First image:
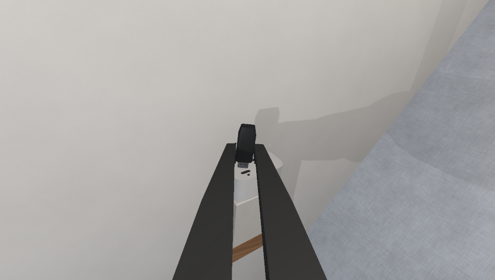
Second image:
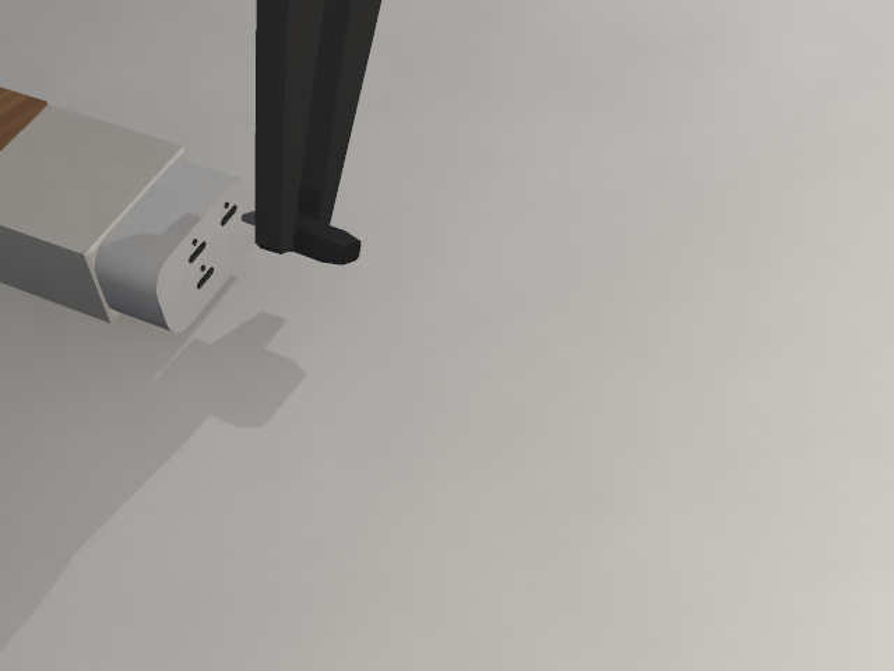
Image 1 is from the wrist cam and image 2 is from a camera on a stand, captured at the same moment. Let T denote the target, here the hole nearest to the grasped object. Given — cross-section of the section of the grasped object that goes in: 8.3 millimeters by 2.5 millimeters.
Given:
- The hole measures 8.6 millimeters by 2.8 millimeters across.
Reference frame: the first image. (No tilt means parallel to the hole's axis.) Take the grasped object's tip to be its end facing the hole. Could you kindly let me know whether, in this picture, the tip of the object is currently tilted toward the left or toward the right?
The tip is tilted toward the left.
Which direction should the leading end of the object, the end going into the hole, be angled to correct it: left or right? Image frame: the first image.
right
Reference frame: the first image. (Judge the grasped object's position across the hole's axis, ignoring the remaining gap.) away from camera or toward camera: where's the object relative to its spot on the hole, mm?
toward camera, 1.1 mm
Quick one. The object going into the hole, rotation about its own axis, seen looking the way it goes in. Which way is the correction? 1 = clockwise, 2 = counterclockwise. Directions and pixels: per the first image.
2
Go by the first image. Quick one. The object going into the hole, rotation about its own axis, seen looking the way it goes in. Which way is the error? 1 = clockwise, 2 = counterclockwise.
1
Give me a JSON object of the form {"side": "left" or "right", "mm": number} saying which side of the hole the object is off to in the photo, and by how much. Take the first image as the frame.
{"side": "left", "mm": 2.6}
